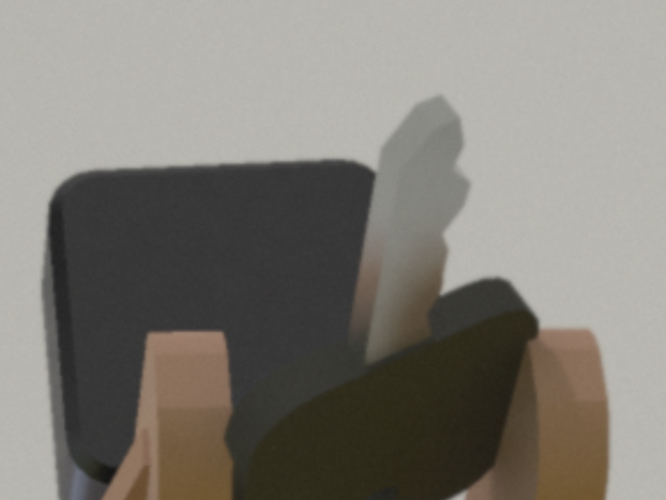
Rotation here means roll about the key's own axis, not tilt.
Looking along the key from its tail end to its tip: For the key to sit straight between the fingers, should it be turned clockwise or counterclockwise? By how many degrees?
27° counterclockwise
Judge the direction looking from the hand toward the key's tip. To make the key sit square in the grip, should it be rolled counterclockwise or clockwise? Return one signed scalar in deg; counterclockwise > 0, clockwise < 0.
+27
